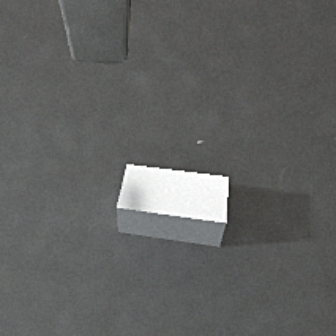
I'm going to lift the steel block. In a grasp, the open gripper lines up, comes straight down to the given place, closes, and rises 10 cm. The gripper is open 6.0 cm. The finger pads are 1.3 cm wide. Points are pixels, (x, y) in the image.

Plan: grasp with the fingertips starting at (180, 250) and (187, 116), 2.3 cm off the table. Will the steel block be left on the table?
Yes
